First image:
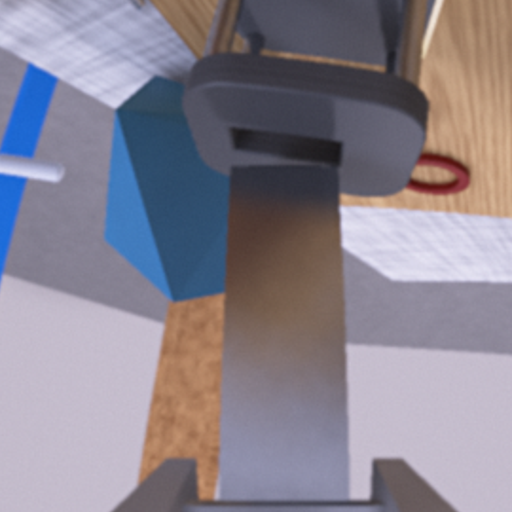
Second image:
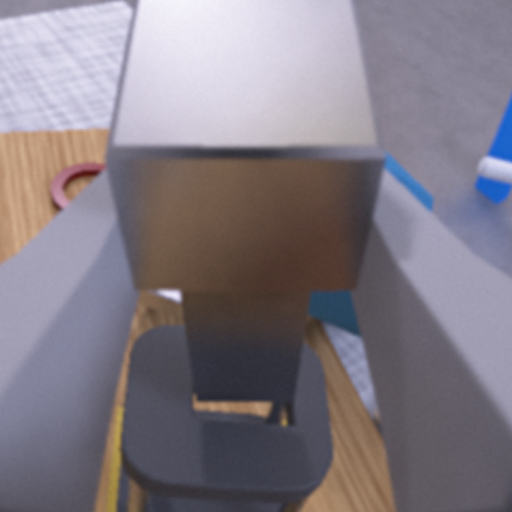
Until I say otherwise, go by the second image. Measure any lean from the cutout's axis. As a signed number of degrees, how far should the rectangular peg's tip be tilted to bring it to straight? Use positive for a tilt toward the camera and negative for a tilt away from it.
+14°
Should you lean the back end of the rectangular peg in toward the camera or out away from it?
away
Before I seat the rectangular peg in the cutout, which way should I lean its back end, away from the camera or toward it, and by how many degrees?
Away from the camera, by 14 degrees.
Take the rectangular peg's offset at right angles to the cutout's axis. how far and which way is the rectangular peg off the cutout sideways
1 mm left
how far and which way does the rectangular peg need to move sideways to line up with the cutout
1 mm right
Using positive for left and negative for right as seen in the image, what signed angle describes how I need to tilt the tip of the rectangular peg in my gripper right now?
6°
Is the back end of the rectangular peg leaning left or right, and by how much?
Left, 6°
